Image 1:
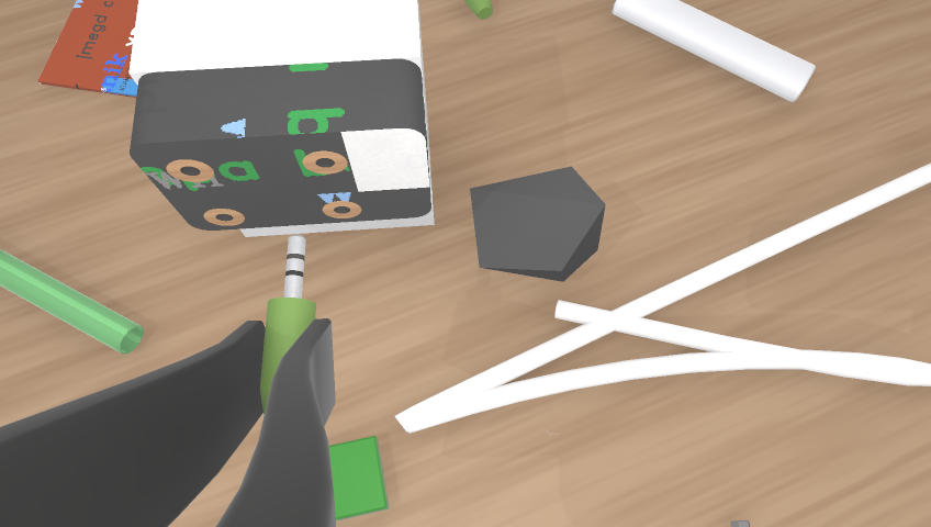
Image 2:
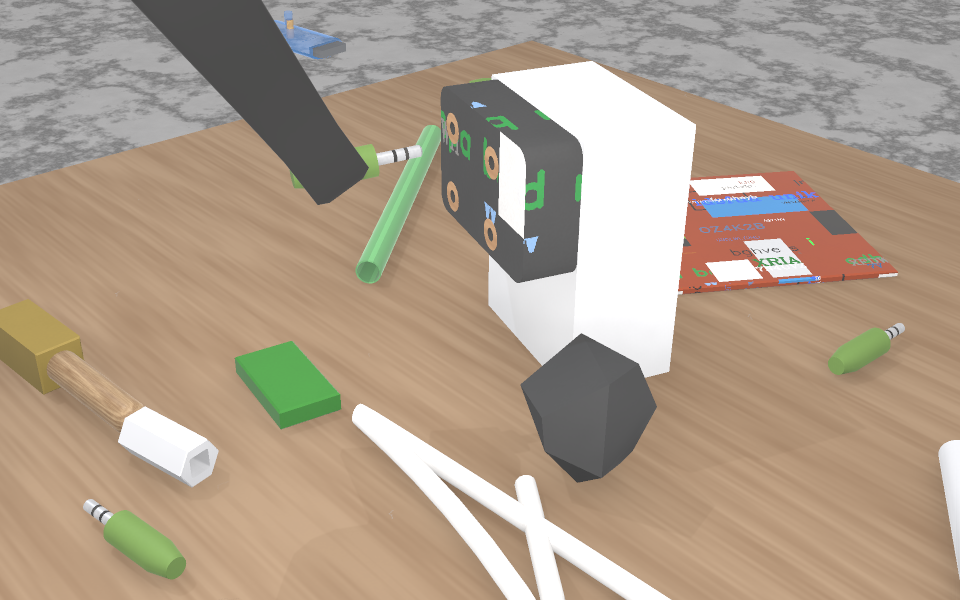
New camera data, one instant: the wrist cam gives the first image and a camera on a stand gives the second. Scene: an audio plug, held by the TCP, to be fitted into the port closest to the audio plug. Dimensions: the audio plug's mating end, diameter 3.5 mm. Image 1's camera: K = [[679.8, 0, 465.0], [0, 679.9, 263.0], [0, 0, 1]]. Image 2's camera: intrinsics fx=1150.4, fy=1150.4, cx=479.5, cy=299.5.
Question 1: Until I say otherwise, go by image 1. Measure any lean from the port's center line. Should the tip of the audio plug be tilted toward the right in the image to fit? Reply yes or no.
no
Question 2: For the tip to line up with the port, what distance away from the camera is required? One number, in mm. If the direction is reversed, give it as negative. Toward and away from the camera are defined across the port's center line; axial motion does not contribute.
+4.4
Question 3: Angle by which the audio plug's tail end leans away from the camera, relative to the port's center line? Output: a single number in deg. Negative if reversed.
+5.8
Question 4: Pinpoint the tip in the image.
(297, 236)
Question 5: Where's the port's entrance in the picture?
(325, 162)
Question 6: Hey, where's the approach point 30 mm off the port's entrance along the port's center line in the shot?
(324, 288)
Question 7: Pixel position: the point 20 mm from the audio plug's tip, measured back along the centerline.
(289, 332)
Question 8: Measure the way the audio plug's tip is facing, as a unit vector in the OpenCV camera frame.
[0.00, -0.96, 0.29]
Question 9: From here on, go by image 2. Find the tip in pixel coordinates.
(421, 150)
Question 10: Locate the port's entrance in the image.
(491, 163)
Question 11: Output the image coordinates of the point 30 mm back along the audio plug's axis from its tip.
(319, 171)
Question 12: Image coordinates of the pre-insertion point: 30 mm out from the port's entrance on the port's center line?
(395, 178)
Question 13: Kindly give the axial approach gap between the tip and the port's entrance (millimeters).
20.2 mm
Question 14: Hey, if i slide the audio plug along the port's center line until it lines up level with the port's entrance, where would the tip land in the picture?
(485, 140)
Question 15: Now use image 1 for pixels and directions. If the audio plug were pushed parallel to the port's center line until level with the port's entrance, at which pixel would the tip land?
(299, 151)
